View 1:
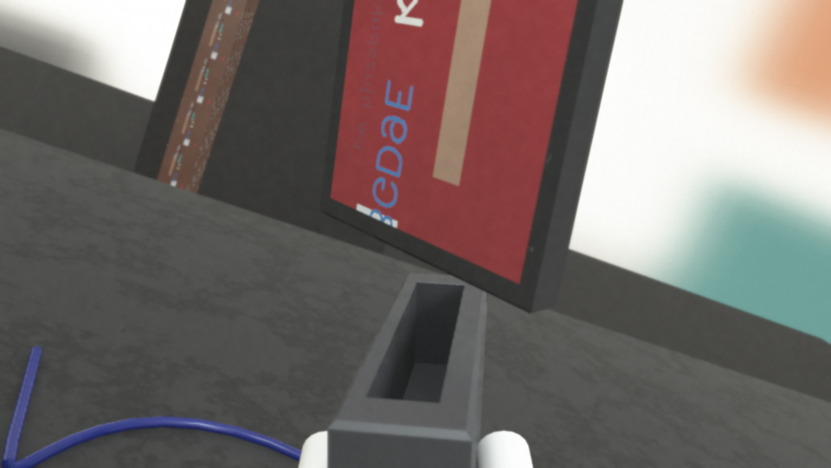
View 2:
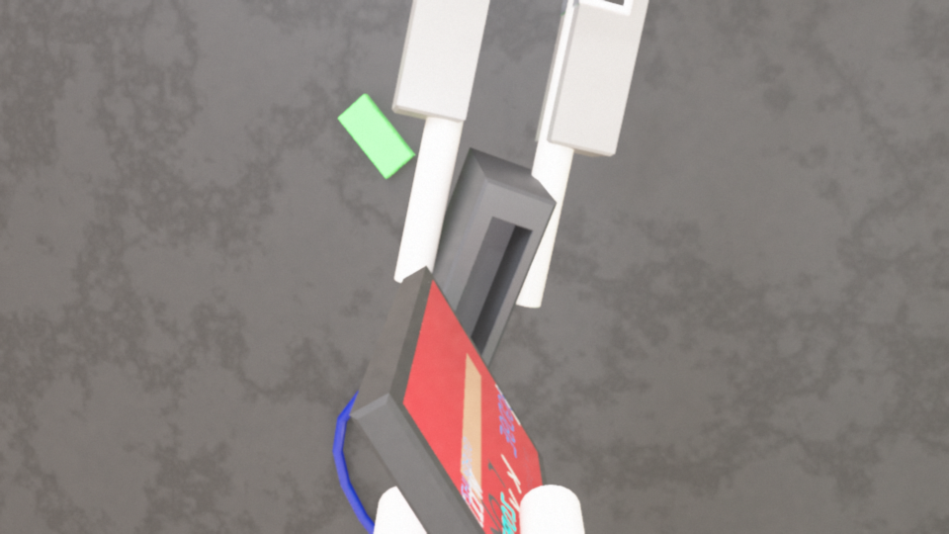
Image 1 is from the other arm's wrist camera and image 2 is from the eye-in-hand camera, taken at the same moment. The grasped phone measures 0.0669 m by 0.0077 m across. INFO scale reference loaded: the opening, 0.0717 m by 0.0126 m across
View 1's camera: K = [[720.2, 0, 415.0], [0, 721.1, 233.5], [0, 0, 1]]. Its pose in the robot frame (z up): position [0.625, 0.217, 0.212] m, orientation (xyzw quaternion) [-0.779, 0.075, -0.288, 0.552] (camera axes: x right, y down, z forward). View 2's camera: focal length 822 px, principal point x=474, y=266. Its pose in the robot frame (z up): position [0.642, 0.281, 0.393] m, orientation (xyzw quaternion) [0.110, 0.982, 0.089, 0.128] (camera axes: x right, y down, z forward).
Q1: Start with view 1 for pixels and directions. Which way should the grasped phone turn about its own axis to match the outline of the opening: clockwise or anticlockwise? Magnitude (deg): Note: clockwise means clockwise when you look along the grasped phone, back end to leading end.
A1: clockwise, 50°
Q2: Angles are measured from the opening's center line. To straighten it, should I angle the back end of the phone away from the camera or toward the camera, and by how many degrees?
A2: Away from the camera, 4 degrees
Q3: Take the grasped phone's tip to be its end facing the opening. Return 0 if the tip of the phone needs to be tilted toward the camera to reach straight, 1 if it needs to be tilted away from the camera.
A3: 0
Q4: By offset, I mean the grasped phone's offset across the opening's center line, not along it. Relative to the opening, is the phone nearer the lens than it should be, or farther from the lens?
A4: Farther
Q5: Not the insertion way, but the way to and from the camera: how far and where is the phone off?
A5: 5.0 mm too far from the camera
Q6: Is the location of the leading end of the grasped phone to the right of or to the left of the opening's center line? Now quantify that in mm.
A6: left, 1.2 mm
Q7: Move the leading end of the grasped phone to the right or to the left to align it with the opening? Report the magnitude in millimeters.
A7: right, 1.2 mm
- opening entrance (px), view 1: x=425, y=328
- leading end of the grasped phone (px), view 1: x=422, y=255
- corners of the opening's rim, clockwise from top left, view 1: x=417, y=281, x=464, y=284, x=439, y=402, x=365, y=396
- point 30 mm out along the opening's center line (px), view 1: x=429, y=191
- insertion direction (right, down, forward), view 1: [-0.03, 0.98, 0.21]
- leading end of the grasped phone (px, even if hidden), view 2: x=474, y=368
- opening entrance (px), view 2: x=469, y=332
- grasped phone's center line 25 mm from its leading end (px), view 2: x=473, y=401
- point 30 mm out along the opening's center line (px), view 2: x=480, y=375
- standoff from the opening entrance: 15.0 mm
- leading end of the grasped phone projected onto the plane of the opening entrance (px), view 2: x=469, y=347
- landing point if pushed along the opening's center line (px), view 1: x=420, y=320
